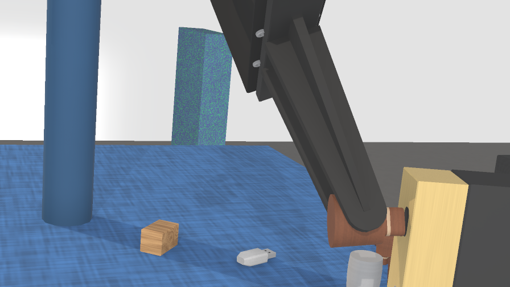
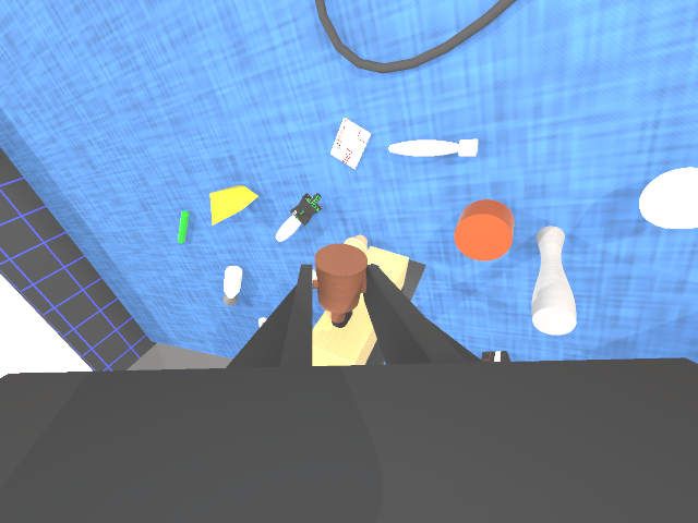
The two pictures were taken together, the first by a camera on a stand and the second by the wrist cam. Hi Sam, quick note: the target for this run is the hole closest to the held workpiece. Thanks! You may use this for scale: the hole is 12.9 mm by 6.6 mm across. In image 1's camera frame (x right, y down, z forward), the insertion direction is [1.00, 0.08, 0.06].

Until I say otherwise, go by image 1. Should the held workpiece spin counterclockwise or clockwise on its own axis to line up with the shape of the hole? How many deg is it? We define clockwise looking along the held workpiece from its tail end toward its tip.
clockwise, 29°
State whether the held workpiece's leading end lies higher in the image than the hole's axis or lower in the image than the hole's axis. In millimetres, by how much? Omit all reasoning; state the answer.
lower, 0.2 mm
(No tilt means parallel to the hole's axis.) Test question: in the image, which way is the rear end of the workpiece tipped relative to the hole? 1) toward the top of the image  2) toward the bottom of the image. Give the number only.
2
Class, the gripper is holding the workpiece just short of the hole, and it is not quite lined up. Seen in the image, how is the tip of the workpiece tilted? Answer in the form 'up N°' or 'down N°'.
up 3°
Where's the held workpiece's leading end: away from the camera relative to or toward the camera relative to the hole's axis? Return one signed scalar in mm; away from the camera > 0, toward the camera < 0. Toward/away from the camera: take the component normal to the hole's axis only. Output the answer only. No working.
-2.5
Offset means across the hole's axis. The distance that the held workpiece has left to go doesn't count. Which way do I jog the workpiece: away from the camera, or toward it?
away
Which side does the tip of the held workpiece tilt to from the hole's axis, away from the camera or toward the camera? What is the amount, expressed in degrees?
toward, 1°
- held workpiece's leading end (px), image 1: (403, 221)
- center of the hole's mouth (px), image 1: (405, 221)
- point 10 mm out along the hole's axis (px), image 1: (383, 220)
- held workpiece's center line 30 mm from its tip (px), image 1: (335, 220)
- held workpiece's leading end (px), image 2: (337, 313)
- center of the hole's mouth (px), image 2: (342, 317)
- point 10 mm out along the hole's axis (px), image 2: (343, 302)
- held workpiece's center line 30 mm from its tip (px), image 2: (341, 262)
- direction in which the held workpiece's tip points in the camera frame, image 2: [-0.07, 0.81, 0.58]
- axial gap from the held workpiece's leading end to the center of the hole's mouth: 1.9 mm
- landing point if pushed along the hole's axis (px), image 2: (337, 316)
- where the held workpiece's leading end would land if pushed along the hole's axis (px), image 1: (407, 222)
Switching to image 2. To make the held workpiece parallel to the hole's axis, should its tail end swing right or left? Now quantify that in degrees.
left, 1°
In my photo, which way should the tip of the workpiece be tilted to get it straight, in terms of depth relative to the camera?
Away from the camera
